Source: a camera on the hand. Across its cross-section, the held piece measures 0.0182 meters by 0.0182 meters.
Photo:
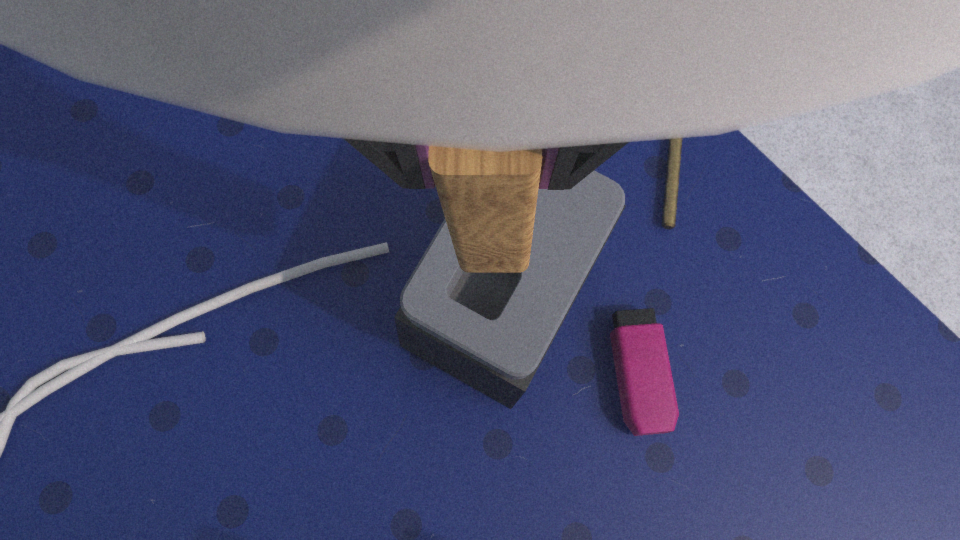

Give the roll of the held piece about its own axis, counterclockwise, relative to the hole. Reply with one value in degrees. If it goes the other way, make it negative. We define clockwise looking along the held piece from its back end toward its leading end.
29
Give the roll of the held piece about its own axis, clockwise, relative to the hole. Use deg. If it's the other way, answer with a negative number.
-29
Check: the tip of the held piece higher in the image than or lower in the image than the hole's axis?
higher
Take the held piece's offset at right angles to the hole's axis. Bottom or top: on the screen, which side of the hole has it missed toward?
top
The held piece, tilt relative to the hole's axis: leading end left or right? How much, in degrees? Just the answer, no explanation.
right, 2 deg
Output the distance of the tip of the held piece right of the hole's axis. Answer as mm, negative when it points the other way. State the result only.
2.6
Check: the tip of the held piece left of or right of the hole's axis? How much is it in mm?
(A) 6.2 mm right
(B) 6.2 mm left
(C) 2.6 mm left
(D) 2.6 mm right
D
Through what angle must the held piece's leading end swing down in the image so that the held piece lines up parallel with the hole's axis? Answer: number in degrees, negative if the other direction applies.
-1
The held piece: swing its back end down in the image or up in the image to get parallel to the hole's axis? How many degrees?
down, 1 deg
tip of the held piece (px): x=494, y=238
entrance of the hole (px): x=483, y=282
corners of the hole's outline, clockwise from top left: x=472, y=242, x=524, y=271, x=495, y=323, x=442, y=293
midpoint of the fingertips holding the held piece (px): x=486, y=160
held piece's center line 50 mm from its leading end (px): x=488, y=165
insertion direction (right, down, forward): [0.00, 0.21, 0.98]
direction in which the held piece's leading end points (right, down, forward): [0.04, 0.23, 0.97]
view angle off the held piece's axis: 16 deg
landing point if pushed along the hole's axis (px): x=492, y=268
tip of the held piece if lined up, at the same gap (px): x=483, y=255
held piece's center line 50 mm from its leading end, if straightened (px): x=498, y=170
